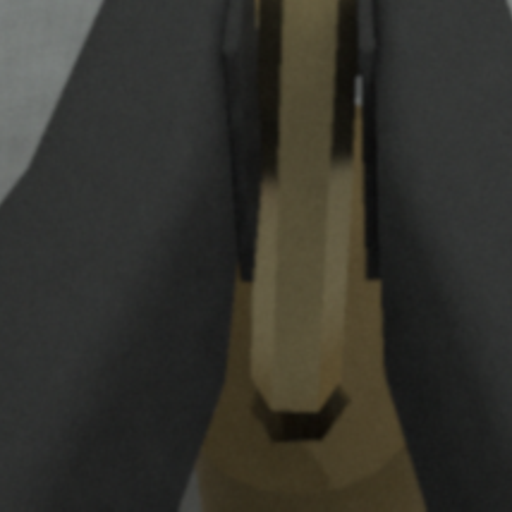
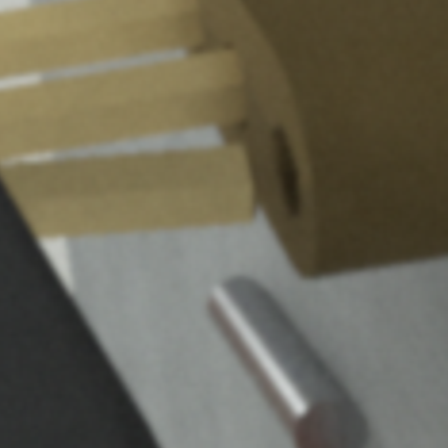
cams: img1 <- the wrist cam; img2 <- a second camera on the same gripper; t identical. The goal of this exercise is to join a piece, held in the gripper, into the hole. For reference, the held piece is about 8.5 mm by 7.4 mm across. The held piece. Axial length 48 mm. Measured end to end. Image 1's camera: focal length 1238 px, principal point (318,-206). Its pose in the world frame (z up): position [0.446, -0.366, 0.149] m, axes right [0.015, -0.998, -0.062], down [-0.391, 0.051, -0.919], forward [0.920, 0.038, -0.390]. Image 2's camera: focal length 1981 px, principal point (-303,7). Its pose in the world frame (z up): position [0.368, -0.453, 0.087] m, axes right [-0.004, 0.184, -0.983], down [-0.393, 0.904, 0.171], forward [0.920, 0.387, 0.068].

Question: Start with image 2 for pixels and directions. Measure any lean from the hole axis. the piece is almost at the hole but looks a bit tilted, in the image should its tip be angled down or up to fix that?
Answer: its tip should be angled up.

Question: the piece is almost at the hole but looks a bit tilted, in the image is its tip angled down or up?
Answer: its tip is angled down.

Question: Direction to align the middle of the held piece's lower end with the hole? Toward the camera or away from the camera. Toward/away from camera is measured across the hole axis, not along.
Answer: Away

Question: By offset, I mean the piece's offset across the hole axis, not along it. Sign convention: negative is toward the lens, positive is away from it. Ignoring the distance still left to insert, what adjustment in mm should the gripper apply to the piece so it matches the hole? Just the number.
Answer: 1

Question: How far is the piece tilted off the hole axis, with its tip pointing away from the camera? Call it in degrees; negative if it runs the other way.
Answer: 3

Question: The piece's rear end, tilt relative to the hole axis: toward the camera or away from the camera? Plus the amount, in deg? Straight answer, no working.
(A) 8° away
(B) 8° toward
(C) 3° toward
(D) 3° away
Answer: C
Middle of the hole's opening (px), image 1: (298,402)
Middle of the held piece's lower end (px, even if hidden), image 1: (295,382)
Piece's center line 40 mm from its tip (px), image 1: (309,26)
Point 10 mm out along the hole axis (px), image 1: (291,325)
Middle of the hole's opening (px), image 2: (286,171)
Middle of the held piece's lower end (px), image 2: (247,183)
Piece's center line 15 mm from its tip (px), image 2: (87,196)
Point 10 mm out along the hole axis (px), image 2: (180,189)
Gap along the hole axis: 4 mm
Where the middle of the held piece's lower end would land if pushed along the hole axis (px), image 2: (289,176)
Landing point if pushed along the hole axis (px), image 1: (298,412)

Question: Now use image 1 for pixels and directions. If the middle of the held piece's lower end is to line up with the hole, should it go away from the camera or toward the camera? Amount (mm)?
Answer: Away, 1 mm
